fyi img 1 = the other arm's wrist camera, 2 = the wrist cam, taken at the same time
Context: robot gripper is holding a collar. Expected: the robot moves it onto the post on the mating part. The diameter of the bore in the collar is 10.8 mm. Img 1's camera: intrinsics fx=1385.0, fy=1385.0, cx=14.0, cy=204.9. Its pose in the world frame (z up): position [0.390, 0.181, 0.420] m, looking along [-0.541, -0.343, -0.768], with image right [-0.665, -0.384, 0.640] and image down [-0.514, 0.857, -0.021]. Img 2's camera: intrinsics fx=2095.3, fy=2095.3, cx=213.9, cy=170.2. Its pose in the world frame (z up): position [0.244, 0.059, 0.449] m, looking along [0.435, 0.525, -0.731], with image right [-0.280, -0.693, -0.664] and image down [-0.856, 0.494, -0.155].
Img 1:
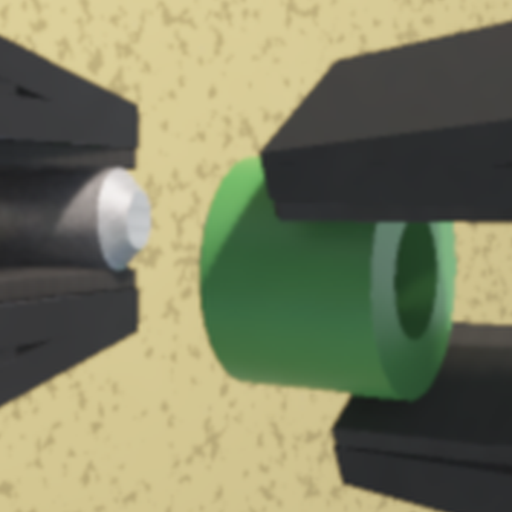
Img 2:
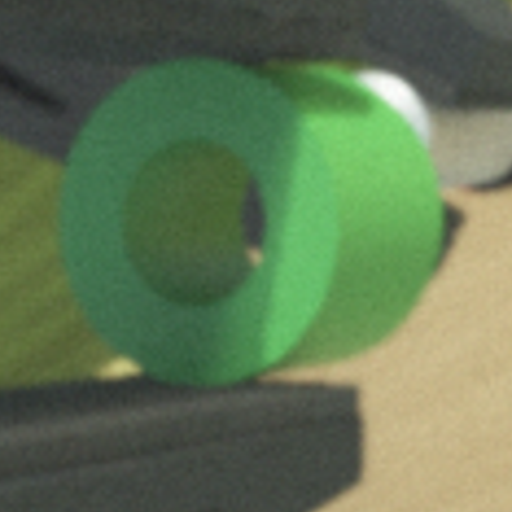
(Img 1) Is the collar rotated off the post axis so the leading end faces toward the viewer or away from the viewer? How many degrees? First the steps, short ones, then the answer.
If it were straight, the collar would be seen about 71° from end-on
It's seen about 64° from end-on
Its rear end leans 71 - 64 = 7° toward the viewer, so its leading end points away from the viewer
Answer: Away, 7°
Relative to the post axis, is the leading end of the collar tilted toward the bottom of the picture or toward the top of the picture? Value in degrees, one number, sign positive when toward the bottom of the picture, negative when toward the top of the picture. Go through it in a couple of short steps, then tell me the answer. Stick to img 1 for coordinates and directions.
Leading end at (250, 269)
10 mm back along its center line: (354, 274)
If it were straight, that would be at (358, 272)
The difference has a component of 2.0 px toward the bottom of the picture
At about 11.33 px/mm, that's 2.0 / 11.33 = 0.2 mm
Its rear end leans asin(0.2 / 10) = 1° that way, so its leading end points toward the top of the picture
Answer: -1
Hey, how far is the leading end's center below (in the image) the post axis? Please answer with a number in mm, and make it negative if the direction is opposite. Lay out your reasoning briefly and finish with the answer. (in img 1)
Leading end at (250, 269), post at (139, 219)
Gap along the axis ≈ 10.1 mm
Pushed straight on, it lands at (149, 266)
Its miss has a component of 46.9 px toward the bottom of the picture
Scale that way ≈ 10.53 px/mm
Offset = 46.9 / 10.53 = 4.5 mm
Answer: +4.5
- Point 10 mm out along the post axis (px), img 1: (240, 220)
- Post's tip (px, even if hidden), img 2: (359, 139)
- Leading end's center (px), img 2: (307, 217)
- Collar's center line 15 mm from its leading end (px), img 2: (197, 222)
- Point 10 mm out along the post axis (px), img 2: (309, 144)
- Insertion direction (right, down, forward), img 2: [0.41, -0.05, 0.91]
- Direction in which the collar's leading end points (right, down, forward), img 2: [0.51, 0.00, 0.86]
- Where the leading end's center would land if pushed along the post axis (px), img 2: (358, 207)
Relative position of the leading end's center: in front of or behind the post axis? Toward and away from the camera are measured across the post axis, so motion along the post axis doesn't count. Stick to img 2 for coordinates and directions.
Behind
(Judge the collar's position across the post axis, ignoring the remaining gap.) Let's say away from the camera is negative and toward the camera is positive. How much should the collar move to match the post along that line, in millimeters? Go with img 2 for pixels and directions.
+0.9 mm
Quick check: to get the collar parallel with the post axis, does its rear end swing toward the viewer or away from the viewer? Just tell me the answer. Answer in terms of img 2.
Toward
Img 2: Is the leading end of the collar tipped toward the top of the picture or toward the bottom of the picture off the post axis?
Down
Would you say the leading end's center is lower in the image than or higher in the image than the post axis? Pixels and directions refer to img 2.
Lower
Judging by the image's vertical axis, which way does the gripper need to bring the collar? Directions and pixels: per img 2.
Up
